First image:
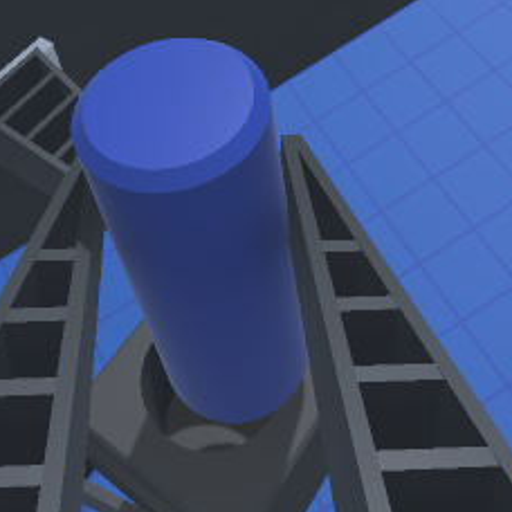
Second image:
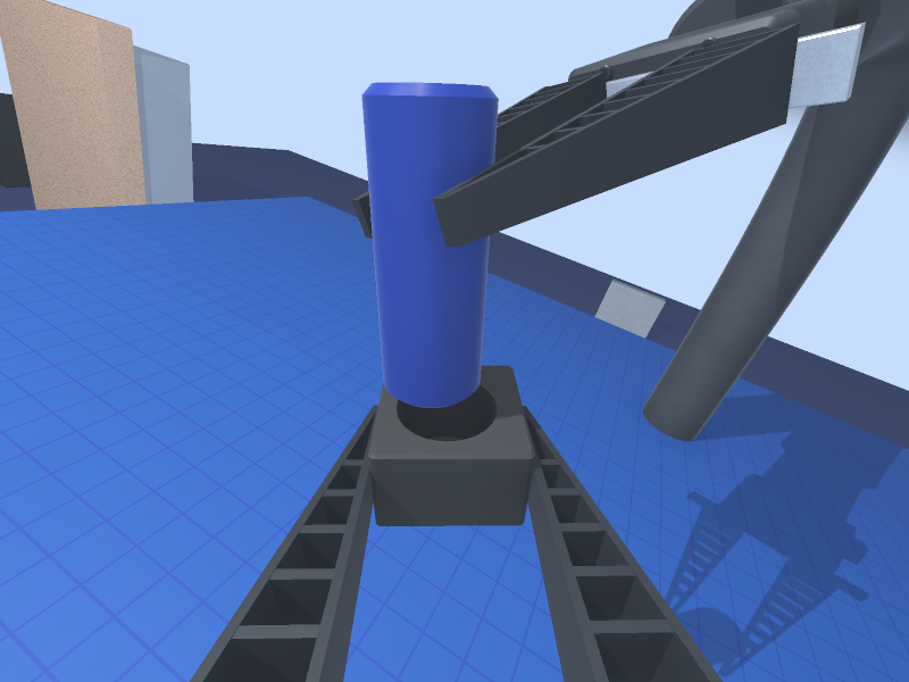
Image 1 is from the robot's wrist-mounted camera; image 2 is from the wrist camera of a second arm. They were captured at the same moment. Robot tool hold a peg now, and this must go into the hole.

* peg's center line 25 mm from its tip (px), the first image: [218, 283]
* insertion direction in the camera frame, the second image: [-0.02, 0.87, 0.50]

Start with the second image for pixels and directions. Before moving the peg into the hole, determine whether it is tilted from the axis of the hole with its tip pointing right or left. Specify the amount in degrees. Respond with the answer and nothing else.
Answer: 0°

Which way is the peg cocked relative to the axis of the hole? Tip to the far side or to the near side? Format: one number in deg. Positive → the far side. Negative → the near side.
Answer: 0
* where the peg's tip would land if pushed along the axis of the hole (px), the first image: [241, 366]
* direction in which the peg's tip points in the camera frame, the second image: [-0.02, 0.87, 0.50]

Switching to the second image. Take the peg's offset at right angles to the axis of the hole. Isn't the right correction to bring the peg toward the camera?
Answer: Yes

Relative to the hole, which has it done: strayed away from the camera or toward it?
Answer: away
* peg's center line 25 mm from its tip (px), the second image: [431, 301]
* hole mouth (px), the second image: [446, 405]
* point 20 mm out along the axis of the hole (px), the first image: [195, 321]
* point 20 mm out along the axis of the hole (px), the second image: [447, 344]
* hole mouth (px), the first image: [212, 373]
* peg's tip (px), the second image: [432, 382]
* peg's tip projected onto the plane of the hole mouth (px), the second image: [432, 397]
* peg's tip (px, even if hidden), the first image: [237, 353]
